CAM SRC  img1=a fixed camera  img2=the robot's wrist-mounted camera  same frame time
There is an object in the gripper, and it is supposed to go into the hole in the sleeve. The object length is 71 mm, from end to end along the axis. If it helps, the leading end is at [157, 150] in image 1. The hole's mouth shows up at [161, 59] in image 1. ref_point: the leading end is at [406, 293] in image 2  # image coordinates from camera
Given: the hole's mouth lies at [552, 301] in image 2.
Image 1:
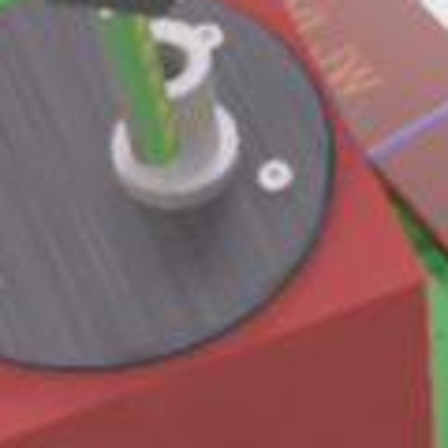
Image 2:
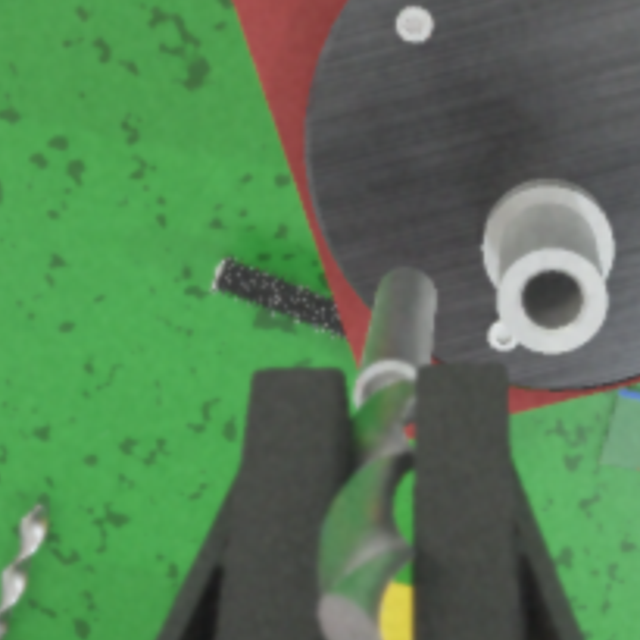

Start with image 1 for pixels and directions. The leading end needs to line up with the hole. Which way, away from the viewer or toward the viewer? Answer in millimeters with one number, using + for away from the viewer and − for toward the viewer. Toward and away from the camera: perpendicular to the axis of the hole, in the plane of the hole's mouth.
15.7
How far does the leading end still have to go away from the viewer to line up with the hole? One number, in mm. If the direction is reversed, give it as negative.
15.7
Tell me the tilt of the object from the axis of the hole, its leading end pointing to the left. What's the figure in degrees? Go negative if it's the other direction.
-3
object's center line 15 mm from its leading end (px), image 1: [137, 77]
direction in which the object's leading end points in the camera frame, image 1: [-0.01, 0.58, 0.81]
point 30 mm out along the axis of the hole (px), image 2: [561, 414]
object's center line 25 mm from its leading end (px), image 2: [395, 370]
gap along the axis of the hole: 2.6 mm
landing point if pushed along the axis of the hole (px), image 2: [408, 285]
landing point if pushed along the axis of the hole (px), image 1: [159, 161]
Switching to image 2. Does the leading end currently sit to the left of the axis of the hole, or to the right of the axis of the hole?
left
